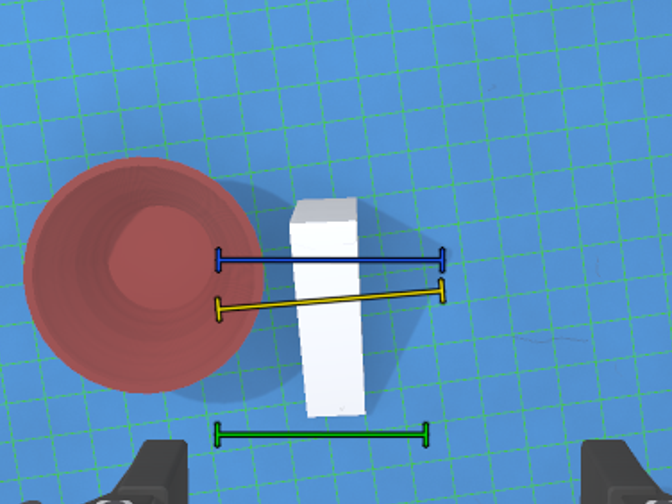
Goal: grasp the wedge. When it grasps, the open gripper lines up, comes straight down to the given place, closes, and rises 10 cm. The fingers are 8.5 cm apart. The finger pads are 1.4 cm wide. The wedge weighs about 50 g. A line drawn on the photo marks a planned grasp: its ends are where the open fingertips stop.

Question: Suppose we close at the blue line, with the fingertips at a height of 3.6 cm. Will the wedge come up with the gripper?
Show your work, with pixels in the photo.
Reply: Open fingertips: (218, 260) and (442, 260)
Way in: clear.
The fingers overlap it by 0.6 cm from their tips.
Width at the pads: 2.4 cm
Once gripped, the pads press on it head-on.
Weight: about 50 g
Center of mass: (329, 286), 1.8 cm horizontally from the middle of where it's gripped
The pads can hold that.
Answer: Yes.
